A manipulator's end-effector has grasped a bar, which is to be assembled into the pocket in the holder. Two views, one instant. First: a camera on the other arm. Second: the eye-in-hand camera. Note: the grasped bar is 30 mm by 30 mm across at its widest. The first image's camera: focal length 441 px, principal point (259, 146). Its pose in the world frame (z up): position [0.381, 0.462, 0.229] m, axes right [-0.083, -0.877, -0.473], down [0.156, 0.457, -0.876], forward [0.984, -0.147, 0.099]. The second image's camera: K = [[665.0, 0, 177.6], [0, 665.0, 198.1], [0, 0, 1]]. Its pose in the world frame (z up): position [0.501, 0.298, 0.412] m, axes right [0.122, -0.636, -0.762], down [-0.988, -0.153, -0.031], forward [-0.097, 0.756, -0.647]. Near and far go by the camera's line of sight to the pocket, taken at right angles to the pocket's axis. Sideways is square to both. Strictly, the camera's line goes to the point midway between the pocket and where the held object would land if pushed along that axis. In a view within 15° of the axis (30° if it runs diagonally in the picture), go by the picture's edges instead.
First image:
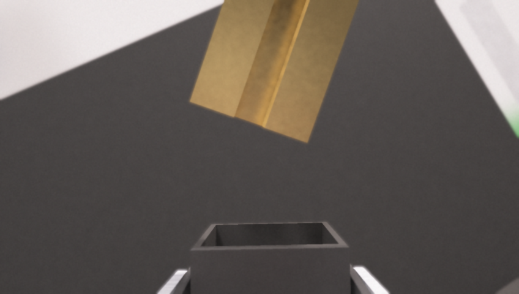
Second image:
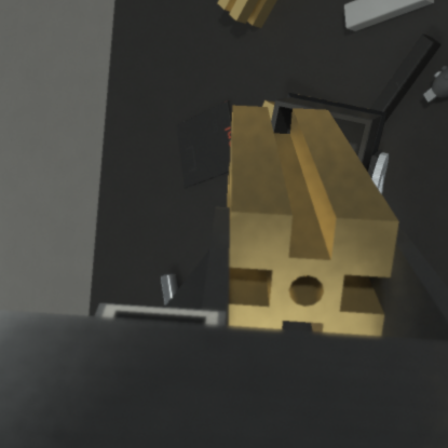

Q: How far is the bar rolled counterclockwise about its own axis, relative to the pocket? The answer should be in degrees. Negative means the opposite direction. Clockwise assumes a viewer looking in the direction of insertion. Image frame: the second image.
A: 6
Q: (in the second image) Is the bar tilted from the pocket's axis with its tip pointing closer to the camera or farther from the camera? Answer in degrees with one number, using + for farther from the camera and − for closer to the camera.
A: 14
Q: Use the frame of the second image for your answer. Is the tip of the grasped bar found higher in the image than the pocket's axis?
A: Yes
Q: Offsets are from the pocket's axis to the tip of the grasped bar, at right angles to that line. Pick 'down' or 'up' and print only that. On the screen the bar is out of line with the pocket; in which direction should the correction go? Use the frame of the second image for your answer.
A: down
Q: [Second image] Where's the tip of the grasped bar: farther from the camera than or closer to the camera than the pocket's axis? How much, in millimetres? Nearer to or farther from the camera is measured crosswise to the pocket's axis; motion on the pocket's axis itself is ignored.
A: Farther, 2 mm
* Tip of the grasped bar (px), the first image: (246, 119)
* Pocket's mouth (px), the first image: (269, 233)
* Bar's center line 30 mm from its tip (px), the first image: (283, 14)
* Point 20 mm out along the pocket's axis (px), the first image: (267, 157)
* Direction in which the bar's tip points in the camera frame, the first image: [-0.33, 0.94, 0.07]
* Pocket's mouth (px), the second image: (311, 157)
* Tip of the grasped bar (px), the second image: (276, 153)
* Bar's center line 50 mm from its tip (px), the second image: (287, 206)
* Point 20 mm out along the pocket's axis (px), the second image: (297, 164)
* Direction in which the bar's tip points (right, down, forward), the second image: [0.08, -0.33, 0.94]
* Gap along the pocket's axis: 30 mm
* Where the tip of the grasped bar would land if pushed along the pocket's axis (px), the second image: (299, 144)
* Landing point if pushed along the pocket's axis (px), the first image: (249, 230)
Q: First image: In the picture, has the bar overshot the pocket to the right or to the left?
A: It has overshot to the left.
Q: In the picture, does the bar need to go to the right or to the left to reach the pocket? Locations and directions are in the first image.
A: It needs to go to the right.
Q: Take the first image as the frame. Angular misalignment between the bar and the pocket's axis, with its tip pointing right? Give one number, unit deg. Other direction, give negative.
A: -21
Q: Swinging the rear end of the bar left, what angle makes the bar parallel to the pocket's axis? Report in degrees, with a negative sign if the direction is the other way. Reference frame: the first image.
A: 21
